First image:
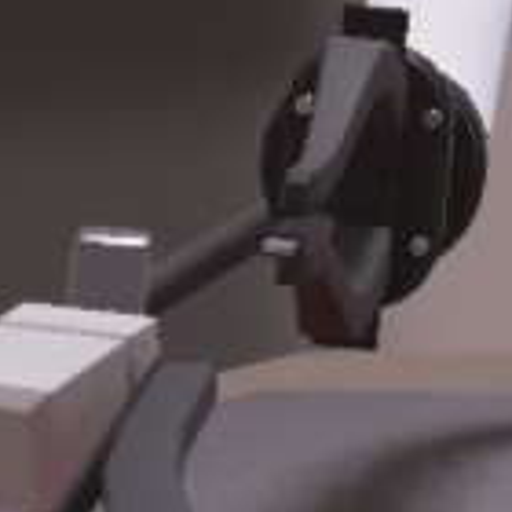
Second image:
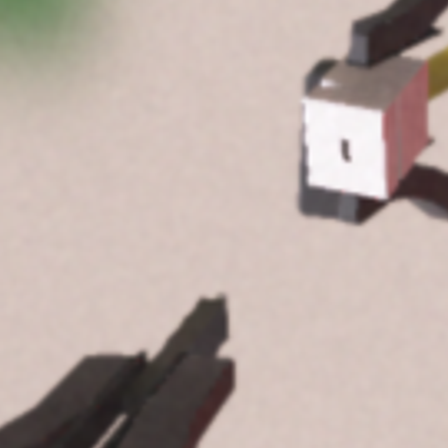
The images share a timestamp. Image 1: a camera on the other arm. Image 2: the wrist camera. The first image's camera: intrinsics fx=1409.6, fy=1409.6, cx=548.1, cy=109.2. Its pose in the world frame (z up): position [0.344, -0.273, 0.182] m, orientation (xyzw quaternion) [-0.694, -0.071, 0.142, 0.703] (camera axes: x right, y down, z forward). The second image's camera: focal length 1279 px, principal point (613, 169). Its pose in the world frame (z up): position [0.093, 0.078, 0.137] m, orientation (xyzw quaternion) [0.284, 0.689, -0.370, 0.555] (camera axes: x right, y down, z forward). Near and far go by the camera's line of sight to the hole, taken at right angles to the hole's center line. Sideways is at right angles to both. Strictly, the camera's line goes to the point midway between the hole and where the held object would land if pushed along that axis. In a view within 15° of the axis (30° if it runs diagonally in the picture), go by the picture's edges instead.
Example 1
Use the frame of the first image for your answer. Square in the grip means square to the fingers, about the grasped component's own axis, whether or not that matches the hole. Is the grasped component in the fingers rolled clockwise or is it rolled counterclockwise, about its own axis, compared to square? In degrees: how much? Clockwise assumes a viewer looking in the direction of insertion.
Can't tell exactly from this view: somewhere between 15° clockwise and 15° counterclockwise. I'd look again from closer, or from another side.
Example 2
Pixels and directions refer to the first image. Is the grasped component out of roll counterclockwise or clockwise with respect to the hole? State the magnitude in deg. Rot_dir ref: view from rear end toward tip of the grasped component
Can't tell exactly from this view: probably between 19° clockwise and 12° counterclockwise. I'd look again from closer, or from another side.
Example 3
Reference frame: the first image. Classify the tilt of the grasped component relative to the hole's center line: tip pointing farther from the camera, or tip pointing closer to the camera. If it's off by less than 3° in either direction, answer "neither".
Closer
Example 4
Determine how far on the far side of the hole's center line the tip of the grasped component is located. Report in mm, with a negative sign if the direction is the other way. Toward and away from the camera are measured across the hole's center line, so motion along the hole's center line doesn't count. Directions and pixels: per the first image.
-3.8
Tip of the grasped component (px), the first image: (277, 248)
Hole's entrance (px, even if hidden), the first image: (96, 367)
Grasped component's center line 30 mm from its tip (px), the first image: (308, 228)
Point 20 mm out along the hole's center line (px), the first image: (177, 310)
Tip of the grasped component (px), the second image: (223, 305)
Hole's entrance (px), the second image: (345, 150)
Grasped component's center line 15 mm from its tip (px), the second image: (194, 345)
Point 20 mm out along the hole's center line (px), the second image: (297, 207)
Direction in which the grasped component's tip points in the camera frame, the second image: [0.00, -0.29, 0.96]
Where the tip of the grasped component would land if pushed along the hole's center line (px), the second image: (339, 165)
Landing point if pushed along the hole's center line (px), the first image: (120, 359)
